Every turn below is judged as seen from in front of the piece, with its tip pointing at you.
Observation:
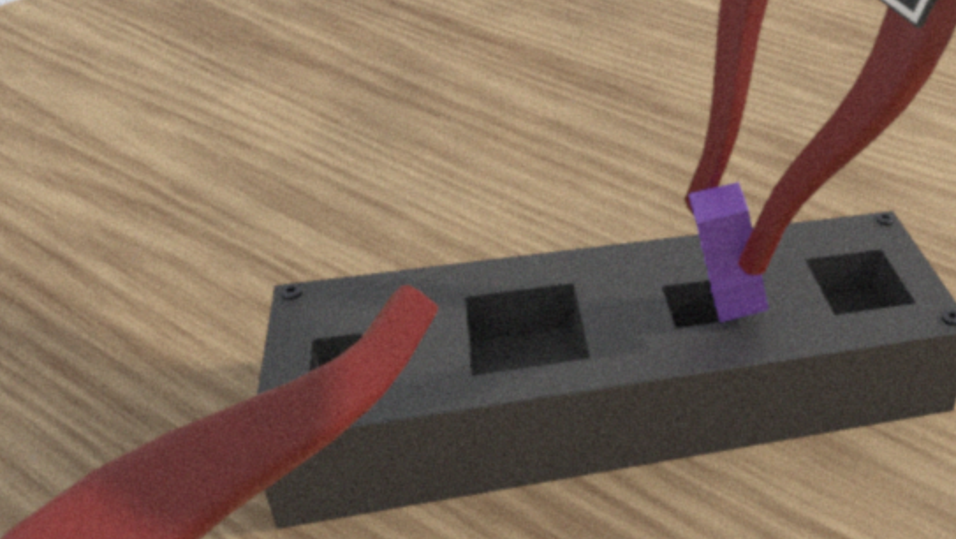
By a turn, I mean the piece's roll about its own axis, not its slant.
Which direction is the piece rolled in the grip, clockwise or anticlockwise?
Anticlockwise
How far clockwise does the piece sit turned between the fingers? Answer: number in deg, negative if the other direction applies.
-25
